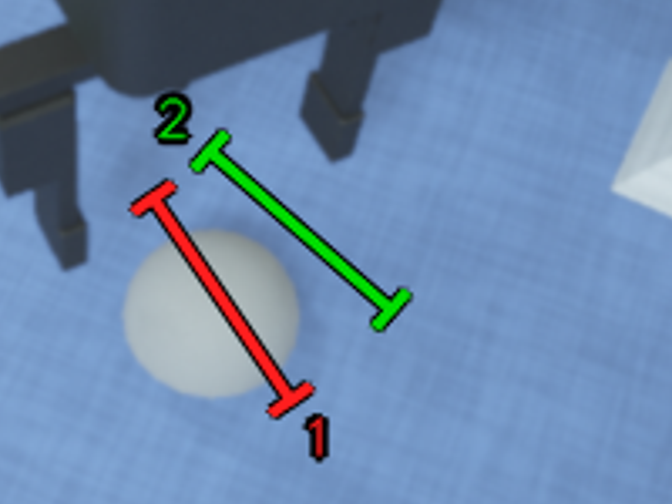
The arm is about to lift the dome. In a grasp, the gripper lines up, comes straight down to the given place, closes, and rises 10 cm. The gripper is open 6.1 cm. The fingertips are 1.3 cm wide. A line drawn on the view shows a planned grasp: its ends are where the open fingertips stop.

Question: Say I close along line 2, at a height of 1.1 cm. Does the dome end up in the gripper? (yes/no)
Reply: no
